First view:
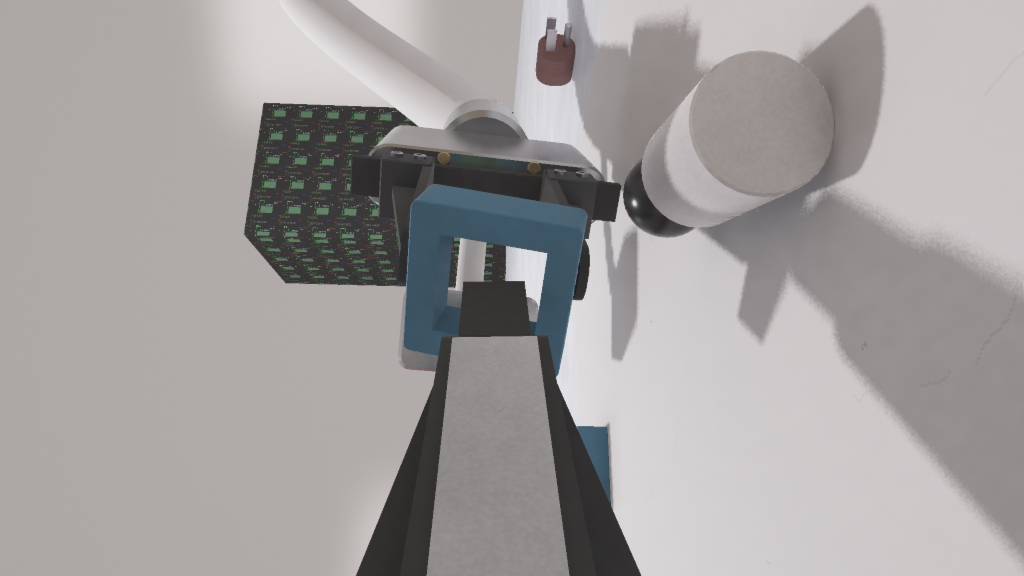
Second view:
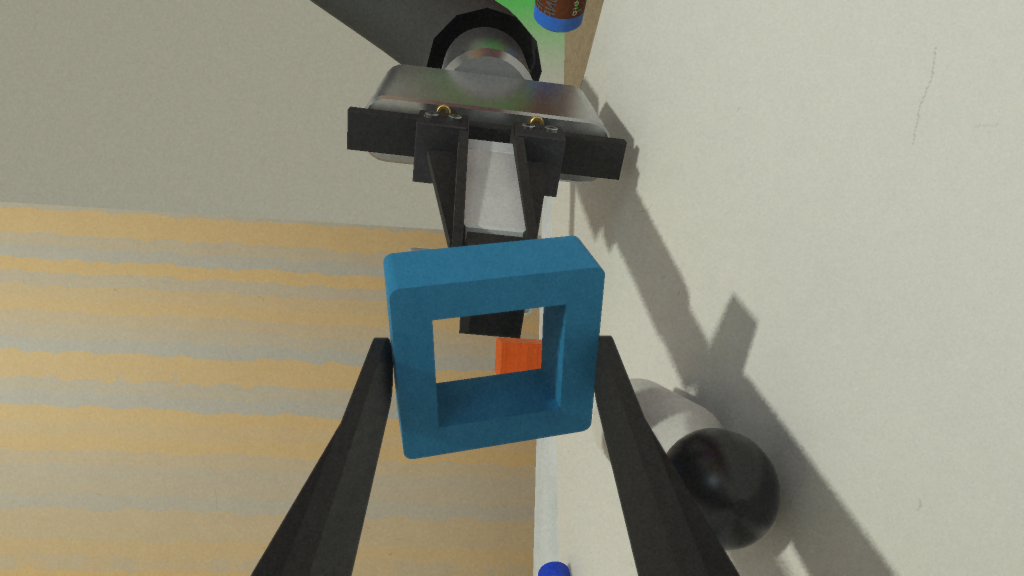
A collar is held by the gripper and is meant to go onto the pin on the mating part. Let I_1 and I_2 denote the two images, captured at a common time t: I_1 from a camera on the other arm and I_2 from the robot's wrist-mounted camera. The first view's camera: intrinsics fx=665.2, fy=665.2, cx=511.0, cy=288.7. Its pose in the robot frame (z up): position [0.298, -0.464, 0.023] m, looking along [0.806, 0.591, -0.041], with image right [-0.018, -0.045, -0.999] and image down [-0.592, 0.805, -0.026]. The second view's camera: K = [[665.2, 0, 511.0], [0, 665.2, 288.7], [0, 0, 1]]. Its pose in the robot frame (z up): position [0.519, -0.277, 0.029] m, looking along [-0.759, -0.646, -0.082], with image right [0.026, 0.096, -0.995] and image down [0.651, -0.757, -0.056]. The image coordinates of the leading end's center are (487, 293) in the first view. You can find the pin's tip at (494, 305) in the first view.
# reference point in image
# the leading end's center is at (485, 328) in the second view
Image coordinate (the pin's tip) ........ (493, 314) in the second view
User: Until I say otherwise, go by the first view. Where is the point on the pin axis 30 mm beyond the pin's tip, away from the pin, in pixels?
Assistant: (493, 256)

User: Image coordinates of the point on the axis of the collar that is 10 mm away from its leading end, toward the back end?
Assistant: (495, 276)

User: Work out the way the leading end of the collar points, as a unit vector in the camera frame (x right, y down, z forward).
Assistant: [-0.17, 0.40, -0.90]

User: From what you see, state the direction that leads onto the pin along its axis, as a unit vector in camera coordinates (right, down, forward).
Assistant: [0.03, 0.41, -0.91]

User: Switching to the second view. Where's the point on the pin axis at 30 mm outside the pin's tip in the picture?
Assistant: (496, 403)

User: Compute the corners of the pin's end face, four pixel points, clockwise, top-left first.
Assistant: (473, 292), (519, 296), (513, 335), (468, 331)

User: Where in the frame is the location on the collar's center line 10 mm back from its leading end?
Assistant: (496, 355)

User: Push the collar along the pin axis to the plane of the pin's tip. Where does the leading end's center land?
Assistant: (485, 317)

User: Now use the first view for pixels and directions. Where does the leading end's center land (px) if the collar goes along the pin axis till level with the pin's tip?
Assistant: (487, 301)

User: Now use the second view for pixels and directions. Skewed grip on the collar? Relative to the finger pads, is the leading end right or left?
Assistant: left

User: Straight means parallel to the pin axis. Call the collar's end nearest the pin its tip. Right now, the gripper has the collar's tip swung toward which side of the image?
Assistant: Left

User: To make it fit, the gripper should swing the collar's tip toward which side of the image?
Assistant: Right

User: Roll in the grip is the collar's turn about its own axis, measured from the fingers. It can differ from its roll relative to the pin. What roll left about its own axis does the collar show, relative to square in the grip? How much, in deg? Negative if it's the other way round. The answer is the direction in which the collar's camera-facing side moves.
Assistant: 0

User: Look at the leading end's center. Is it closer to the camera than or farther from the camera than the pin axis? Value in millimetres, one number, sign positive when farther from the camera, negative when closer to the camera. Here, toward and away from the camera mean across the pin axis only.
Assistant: 0.8

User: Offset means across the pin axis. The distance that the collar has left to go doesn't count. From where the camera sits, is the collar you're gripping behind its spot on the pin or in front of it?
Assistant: Behind

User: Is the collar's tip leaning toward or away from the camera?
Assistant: It's leaning toward the camera.

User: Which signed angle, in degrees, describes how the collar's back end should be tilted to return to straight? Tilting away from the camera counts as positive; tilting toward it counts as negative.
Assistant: -2°

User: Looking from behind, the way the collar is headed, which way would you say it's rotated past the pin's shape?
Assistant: Counterclockwise.

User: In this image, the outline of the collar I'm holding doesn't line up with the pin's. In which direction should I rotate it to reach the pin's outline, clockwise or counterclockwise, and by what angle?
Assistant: Clockwise, 7°.

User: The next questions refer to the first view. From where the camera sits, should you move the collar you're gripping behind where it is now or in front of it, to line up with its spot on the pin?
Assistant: Behind
